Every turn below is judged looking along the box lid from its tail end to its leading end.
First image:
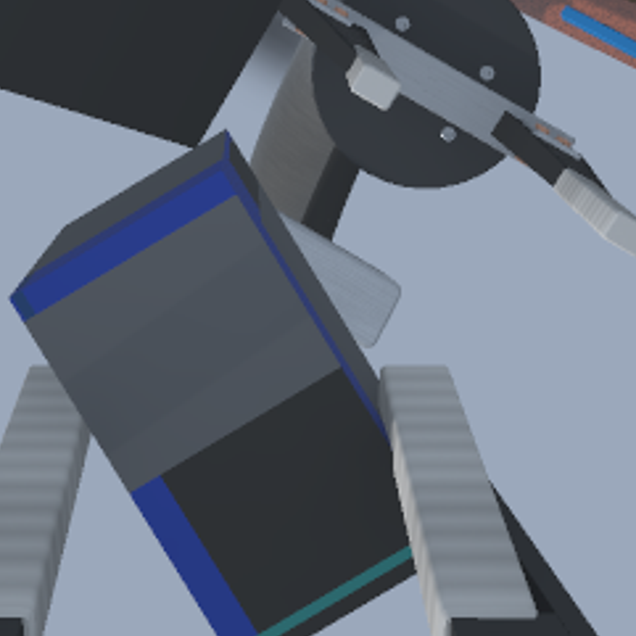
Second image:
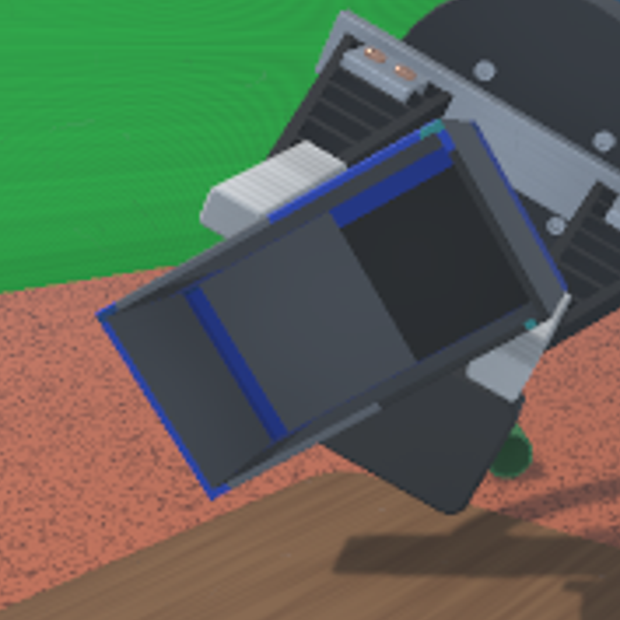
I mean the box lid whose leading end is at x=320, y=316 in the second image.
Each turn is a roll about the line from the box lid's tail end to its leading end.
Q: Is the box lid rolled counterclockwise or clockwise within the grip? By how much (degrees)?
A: Counterclockwise, 31°
